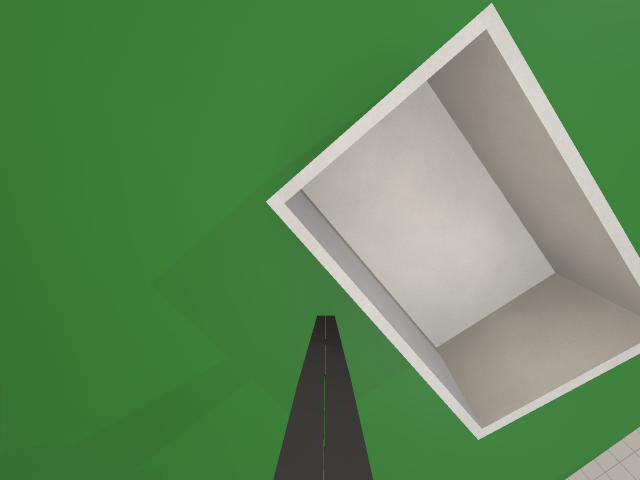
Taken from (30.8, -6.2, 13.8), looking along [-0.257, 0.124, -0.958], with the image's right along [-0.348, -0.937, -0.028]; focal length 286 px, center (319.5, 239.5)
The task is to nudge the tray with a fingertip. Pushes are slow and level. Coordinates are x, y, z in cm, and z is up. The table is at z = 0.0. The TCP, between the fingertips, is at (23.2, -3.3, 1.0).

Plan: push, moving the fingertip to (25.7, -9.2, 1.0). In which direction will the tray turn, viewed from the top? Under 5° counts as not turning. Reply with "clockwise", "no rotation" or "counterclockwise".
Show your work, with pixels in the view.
The push goes from (325, 320) to (426, 239).
In the view, it goes mostly right.
The center of mass is at (445, 241). Projected to the push's height, it's at (436, 234).
The push's line passes through the center of mass.
Pushing right, through the center of mass, slides it with almost no turn.
Answer: no rotation

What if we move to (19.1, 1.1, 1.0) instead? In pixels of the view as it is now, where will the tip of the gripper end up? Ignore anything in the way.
(278, 402)
